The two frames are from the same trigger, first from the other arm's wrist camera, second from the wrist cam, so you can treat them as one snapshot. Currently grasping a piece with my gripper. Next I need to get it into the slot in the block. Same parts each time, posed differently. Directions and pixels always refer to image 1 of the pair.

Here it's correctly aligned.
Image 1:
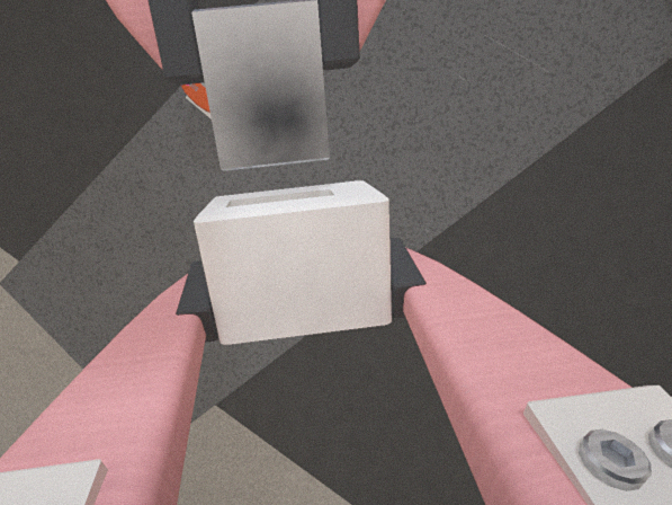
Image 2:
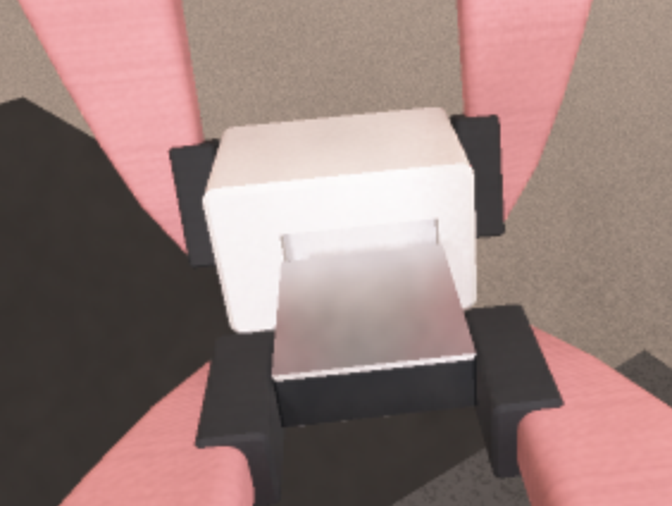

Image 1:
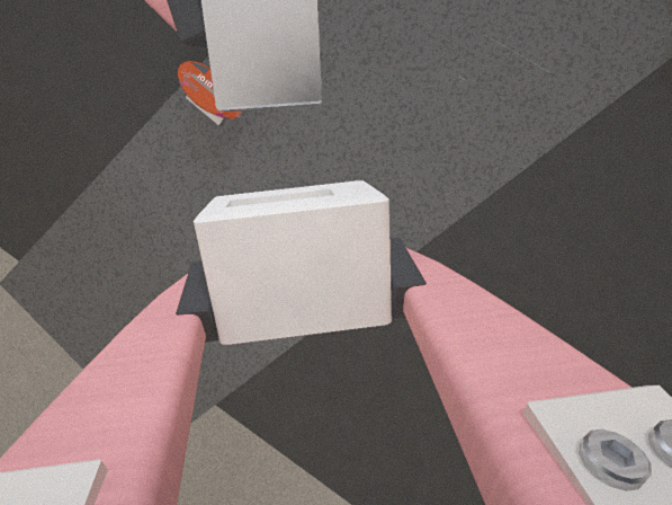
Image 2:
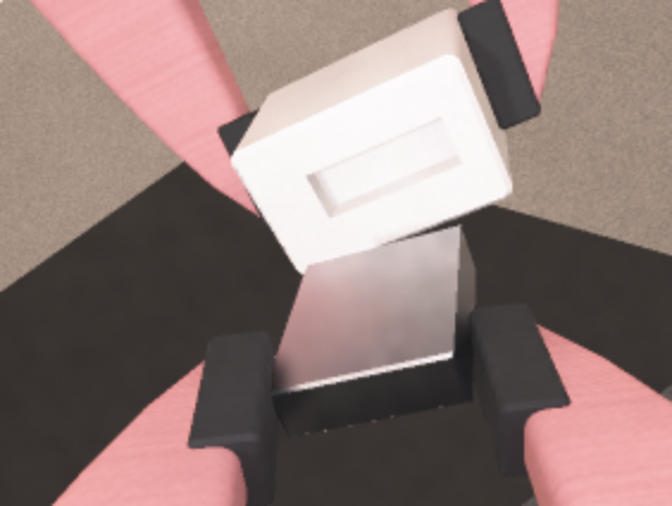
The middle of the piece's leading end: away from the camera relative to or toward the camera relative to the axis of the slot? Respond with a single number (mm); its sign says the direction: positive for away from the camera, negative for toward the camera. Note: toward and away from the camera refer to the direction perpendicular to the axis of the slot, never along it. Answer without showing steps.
6.2

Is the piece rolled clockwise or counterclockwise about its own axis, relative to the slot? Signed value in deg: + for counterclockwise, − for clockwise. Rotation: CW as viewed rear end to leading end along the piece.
-6

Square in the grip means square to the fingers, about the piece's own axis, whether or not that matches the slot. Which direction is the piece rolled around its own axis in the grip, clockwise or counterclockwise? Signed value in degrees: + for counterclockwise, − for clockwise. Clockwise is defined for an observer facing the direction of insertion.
15

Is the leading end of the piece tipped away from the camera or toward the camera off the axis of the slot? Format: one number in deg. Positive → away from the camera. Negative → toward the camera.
-1

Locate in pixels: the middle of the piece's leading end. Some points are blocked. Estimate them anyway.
(271, 107)

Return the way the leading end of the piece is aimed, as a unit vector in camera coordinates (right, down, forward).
[0.06, 0.93, 0.35]

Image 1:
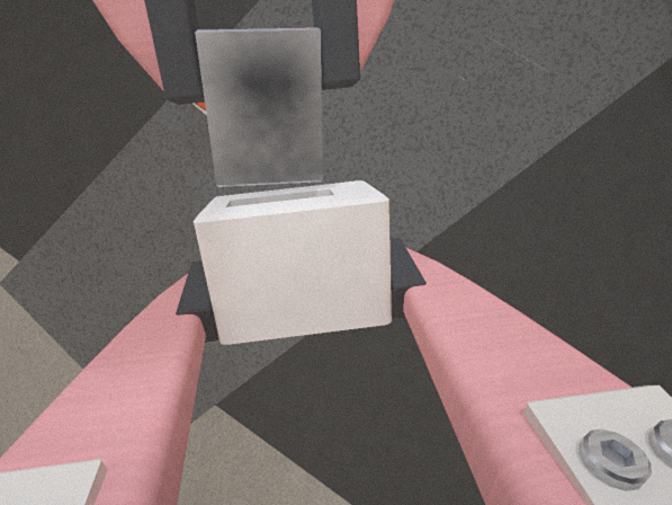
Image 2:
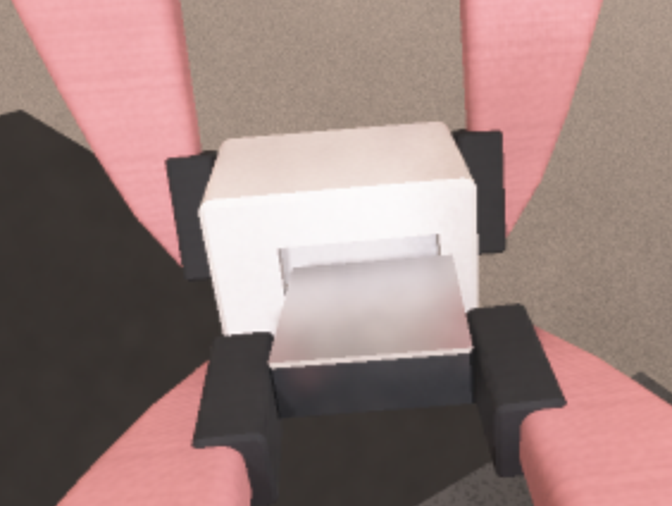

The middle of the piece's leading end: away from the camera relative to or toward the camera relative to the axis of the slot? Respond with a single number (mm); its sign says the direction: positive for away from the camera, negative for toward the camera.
1.0

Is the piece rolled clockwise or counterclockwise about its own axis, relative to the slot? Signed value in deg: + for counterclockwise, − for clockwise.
1

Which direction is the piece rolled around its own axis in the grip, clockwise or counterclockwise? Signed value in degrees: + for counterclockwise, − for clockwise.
0

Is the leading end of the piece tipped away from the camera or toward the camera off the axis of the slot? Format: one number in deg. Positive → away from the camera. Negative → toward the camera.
4

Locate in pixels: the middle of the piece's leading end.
(270, 181)

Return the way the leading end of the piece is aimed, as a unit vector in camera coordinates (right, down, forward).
[0.03, 0.90, 0.43]
